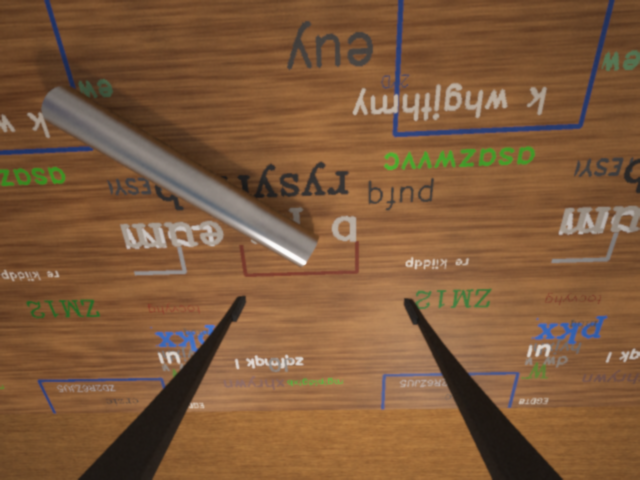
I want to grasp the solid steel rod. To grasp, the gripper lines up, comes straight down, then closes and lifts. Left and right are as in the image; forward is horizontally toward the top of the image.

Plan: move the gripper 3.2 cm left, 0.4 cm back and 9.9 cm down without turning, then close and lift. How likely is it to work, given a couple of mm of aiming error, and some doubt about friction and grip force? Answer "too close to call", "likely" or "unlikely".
unlikely

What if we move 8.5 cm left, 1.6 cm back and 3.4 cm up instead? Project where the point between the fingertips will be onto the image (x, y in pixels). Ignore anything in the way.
[122, 374]

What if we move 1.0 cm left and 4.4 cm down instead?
[310, 264]

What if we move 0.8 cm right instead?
[340, 300]

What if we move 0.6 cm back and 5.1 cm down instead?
[324, 268]

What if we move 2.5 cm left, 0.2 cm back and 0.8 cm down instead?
[277, 294]

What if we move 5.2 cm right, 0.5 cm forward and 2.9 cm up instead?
[452, 329]

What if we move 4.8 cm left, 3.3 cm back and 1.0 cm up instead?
[233, 363]
